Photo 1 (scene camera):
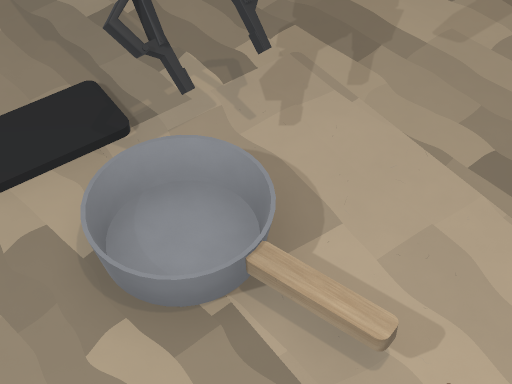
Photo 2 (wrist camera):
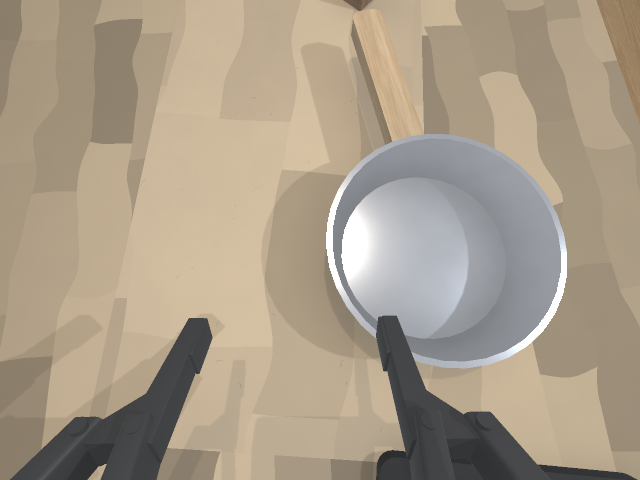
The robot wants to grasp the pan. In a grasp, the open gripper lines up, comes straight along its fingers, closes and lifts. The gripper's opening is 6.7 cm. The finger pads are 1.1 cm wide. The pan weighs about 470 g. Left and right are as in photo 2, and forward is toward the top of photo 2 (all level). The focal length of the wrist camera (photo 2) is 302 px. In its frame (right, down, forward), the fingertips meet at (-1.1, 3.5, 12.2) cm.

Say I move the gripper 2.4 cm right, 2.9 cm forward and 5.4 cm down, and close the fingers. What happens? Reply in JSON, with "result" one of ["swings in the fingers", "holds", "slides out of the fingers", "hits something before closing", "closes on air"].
{"result": "swings in the fingers"}

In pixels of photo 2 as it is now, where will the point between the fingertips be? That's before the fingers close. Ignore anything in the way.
(341, 272)

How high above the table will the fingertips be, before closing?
3.6 cm
